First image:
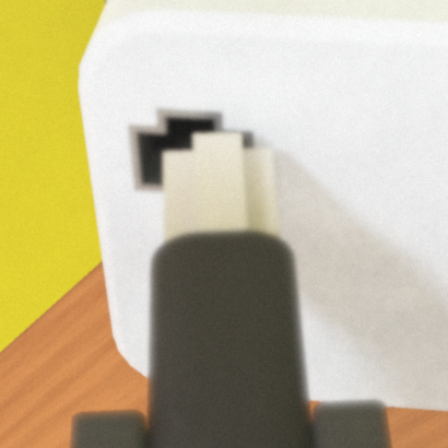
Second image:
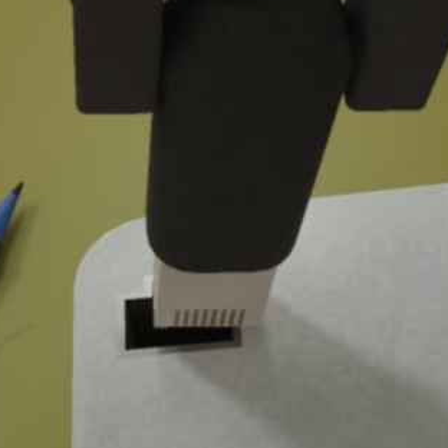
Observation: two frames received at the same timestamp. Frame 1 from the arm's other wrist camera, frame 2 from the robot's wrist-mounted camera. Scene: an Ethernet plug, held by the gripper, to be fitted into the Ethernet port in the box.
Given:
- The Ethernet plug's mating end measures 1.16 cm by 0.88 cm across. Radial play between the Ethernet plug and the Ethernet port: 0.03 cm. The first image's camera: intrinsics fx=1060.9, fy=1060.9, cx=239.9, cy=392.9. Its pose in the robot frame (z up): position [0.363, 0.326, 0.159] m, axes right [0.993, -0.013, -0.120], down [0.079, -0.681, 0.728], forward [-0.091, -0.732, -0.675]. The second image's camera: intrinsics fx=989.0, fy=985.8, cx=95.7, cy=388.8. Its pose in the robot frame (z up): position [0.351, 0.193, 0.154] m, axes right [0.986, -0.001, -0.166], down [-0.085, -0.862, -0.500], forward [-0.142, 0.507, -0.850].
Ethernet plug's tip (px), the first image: (218, 172)
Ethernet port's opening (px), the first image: (191, 161)
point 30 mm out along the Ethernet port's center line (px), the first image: (143, 349)
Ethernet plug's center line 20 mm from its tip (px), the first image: (224, 307)
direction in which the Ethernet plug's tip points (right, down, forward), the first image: [-0.04, -0.79, 0.61]
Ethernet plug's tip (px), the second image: (205, 301)
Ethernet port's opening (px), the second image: (177, 319)
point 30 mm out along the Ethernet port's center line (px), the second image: (144, 129)
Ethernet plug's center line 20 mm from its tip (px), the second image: (225, 193)
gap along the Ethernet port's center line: 2.4 mm
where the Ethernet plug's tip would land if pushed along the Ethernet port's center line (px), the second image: (207, 313)
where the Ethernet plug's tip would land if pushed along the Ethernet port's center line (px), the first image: (221, 159)
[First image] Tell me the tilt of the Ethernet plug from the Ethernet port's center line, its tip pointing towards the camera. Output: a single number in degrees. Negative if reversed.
3.1
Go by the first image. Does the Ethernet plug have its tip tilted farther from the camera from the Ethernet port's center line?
no
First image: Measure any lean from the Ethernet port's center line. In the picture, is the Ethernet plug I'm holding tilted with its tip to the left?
Yes
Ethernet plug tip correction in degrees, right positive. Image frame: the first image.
10.1
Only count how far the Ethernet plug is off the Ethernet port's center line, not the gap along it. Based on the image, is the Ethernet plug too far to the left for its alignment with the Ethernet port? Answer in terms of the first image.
No
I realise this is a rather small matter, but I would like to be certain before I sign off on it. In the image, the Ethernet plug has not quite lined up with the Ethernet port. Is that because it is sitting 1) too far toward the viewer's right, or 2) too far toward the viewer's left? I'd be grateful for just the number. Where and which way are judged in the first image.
1
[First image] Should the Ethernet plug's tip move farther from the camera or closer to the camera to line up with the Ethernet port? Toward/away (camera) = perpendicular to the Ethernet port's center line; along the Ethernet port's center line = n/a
farther
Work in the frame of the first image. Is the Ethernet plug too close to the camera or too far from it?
Too close
